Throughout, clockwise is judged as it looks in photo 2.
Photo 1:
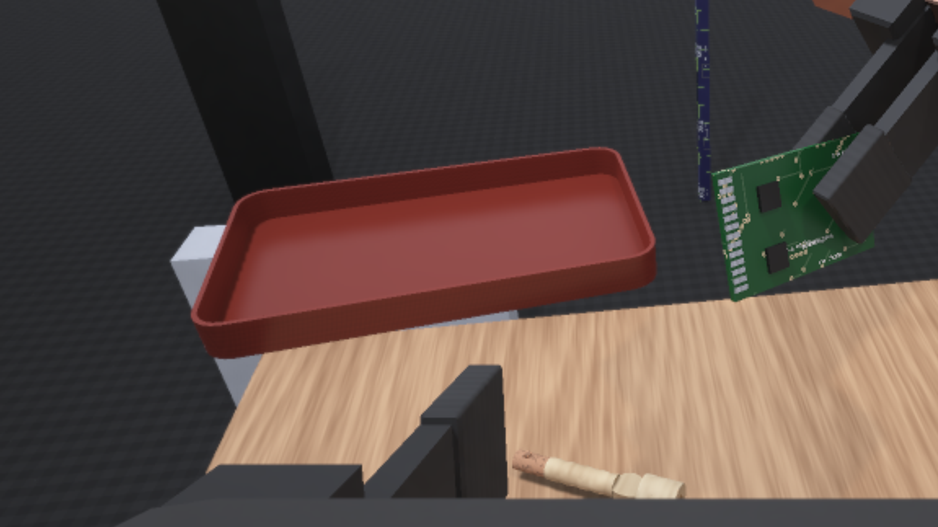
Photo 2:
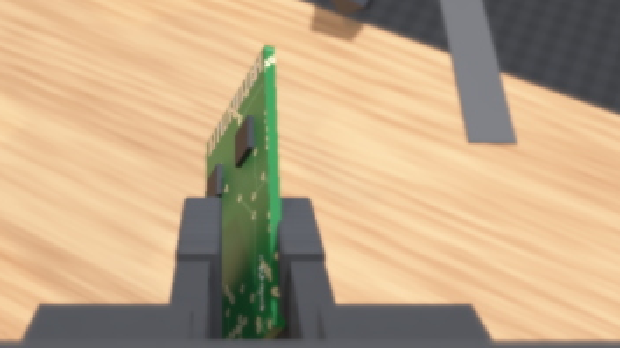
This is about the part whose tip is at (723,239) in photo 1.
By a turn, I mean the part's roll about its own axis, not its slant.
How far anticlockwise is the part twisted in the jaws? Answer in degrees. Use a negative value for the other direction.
-19
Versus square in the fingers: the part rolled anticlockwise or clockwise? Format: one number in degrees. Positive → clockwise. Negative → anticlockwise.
19
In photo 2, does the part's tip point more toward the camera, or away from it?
Away
